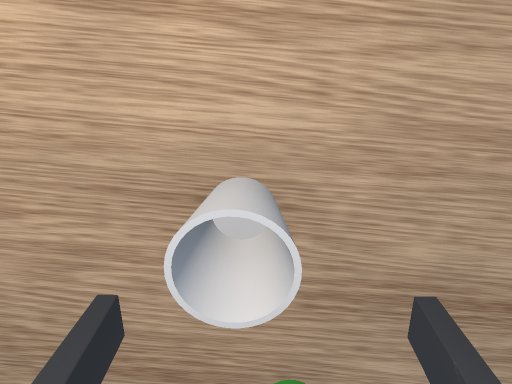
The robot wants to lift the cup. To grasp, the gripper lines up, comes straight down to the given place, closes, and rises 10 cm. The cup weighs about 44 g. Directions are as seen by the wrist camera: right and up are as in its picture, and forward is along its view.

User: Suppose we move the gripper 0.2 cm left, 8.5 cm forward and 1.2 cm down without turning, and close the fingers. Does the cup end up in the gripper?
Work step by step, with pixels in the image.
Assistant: Open fingertips: (171, 287) and (344, 288)
Their height above the table: 4.7 cm
Way in: clear.
The fingers overlap it by 2.6 cm from their tips.
They meet a corner or a slope.
That's too steep for friction to hold.
Answer: No.

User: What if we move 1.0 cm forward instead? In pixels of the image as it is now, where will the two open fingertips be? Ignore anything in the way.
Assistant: (131, 307) and (399, 308)

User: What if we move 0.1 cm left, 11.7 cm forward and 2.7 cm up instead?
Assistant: (183, 215) and (333, 215)

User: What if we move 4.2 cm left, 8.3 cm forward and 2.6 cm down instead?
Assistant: (99, 313) and (272, 315)

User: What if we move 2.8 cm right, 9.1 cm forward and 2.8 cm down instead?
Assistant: (226, 312) and (394, 313)
